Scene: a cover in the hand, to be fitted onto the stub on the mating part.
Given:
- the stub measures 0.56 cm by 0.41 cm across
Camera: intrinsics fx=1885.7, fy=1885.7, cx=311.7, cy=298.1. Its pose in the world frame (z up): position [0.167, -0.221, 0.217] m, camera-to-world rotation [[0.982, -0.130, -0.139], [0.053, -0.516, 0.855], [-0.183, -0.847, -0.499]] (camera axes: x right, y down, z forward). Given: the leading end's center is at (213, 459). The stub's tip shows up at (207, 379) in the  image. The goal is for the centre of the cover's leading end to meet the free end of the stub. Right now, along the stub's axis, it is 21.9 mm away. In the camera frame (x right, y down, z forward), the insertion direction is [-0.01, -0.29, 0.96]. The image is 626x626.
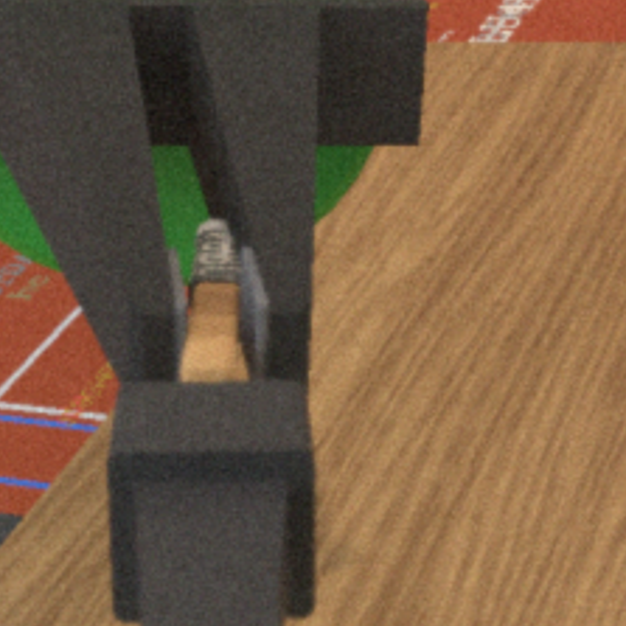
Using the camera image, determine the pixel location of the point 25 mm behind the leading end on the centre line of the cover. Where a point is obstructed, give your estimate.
(211, 588)
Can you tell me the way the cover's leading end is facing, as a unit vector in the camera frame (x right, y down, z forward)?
[-0.04, -0.33, 0.94]
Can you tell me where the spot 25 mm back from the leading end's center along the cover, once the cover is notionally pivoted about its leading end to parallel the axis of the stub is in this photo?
(201, 575)
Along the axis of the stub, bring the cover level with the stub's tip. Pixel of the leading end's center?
(221, 382)
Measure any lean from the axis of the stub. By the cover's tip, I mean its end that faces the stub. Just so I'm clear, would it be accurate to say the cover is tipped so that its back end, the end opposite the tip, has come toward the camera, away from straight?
No
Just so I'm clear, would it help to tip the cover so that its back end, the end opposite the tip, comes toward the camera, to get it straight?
Yes
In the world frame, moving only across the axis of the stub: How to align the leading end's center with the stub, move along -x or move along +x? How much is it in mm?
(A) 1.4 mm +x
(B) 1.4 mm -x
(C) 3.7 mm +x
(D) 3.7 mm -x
B
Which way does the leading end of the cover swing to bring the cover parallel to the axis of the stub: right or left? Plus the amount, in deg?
right, 2°
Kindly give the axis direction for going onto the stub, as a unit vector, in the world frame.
[-0.11, 0.97, -0.23]
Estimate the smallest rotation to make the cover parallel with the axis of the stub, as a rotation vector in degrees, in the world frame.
[-3, -1, -1]
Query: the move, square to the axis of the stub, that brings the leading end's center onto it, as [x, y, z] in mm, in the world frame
[-1.4, 0.0, 0.5]
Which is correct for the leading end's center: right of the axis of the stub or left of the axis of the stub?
right
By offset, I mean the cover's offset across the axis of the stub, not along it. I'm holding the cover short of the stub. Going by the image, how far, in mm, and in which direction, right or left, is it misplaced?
1.5 mm, right
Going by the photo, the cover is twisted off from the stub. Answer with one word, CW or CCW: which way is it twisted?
CCW
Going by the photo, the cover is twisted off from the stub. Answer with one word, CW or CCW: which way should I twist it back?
CW
